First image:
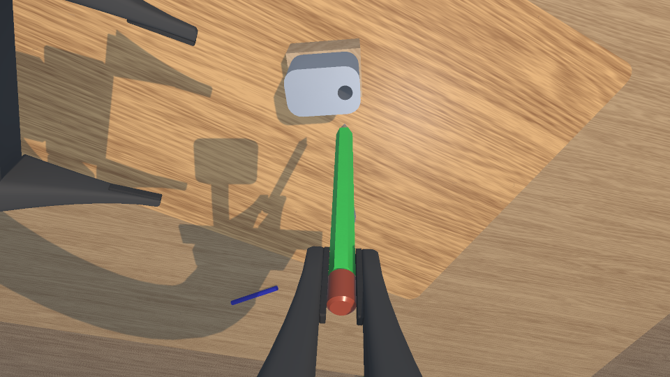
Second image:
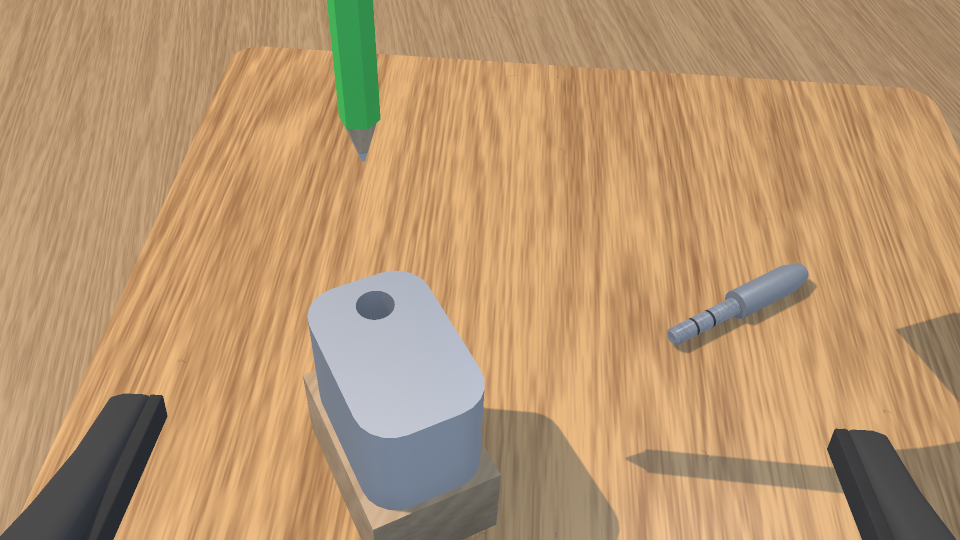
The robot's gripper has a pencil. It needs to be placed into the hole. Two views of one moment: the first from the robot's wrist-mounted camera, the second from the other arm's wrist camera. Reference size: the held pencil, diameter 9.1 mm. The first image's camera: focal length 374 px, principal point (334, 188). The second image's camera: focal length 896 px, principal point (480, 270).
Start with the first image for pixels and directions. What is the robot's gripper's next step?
It's lined up and straight, so guide it straight in.
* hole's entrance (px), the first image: (345, 92)
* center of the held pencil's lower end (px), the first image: (344, 124)
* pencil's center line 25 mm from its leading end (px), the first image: (344, 145)
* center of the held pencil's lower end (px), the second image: (363, 160)
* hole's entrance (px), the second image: (375, 305)
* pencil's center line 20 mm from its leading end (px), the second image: (357, 86)
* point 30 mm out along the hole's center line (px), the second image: (369, 223)
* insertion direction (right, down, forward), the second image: [-0.03, 0.69, 0.72]
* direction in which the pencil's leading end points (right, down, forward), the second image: [-0.03, 0.69, 0.72]
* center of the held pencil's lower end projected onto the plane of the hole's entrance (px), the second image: (374, 305)
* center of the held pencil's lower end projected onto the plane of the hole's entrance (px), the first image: (345, 92)
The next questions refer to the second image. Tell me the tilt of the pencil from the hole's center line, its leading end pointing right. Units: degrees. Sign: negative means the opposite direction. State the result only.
0.4
